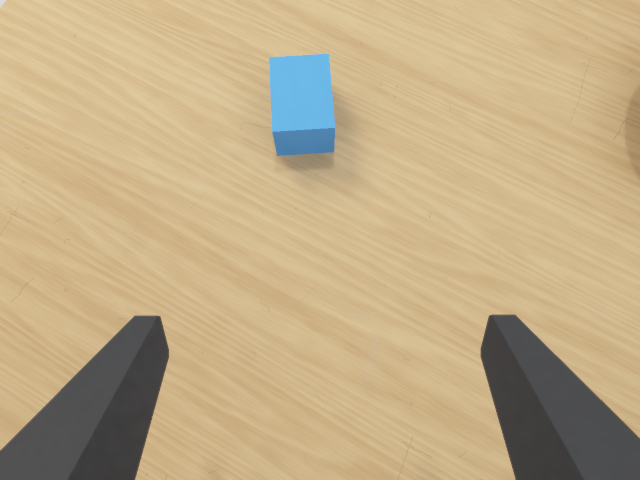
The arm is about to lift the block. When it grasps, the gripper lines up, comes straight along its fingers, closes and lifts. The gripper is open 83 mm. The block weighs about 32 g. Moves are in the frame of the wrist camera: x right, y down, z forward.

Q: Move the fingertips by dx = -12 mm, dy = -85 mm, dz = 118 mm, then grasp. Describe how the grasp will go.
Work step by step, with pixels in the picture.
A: Open fingertips: (217, 120) and (381, 119)
Their height above the table: 22 mm
Way in: clear.
The fingers overlap it by 9 mm from their tips.
Width at the pads: 31 mm
Once gripped, the pads press on it head-on.
Weight: about 32 g
Center of mass: (302, 106)
The pads can hold that.
Answer: It's held firmly, and lifts cleanly.

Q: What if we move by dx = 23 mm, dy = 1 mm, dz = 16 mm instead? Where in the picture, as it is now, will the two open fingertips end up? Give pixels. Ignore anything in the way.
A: (259, 325) and (543, 324)

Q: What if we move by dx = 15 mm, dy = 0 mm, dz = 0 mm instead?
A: (222, 333) and (542, 333)

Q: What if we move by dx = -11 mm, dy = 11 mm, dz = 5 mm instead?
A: (129, 370) and (435, 370)

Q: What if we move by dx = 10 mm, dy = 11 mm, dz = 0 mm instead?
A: (202, 374) and (522, 374)
